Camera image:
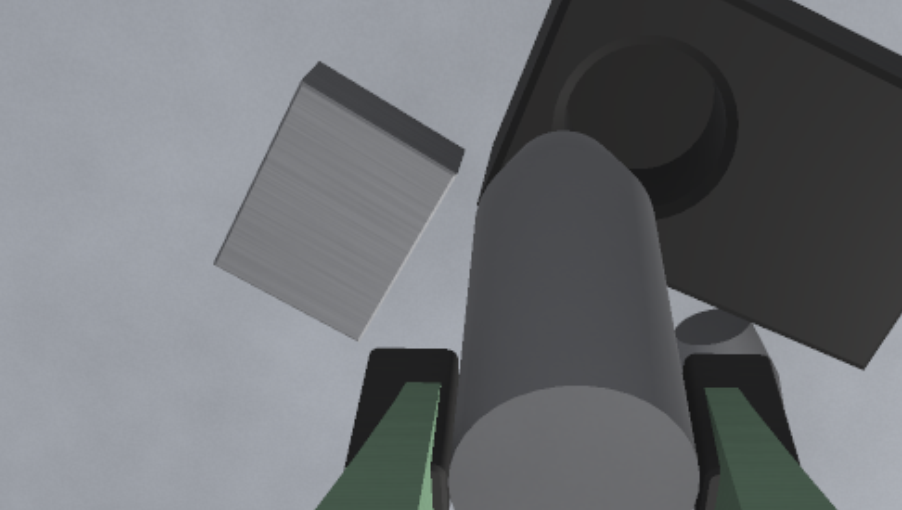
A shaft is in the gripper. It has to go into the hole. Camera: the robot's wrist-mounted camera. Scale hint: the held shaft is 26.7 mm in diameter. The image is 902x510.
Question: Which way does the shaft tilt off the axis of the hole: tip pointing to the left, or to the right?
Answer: left
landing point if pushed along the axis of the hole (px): [567, 130]
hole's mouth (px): [645, 132]
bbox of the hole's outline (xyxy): [563, 46, 727, 210]
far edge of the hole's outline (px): [646, 210]
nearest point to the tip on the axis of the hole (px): [653, 186]

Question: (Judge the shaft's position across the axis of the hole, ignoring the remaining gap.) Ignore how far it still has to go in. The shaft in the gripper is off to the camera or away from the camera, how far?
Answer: To the camera, 1.0 mm.
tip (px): [563, 183]
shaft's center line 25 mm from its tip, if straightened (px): [559, 242]
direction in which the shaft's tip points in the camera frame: [-0.03, -0.63, 0.77]

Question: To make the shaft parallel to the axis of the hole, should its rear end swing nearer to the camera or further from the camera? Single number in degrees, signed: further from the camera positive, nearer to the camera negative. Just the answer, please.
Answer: -7

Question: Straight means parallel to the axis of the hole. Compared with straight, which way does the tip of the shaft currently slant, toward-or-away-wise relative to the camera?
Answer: Toward the camera
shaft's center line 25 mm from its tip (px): [566, 262]
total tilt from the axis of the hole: 7 deg
